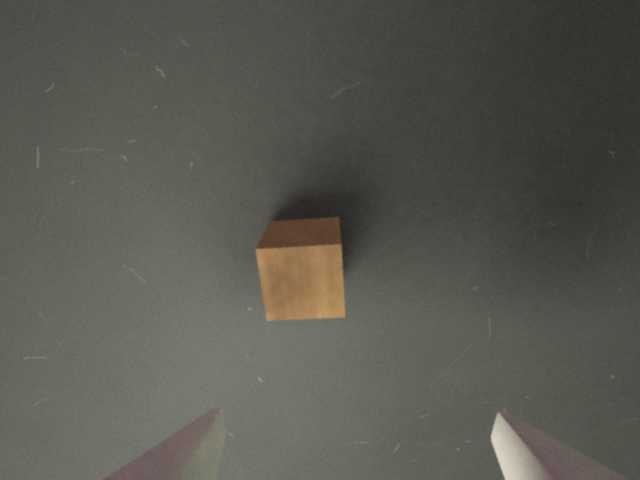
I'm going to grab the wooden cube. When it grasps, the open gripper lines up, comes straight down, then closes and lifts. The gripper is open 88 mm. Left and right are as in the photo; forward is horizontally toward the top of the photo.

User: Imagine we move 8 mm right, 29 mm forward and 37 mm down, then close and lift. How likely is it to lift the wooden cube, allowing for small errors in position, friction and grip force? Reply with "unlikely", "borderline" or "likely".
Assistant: likely

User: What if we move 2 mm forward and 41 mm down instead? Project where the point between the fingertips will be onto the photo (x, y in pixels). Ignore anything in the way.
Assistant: [350, 337]

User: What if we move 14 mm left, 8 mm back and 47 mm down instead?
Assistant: [318, 345]

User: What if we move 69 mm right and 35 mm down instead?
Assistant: [515, 353]
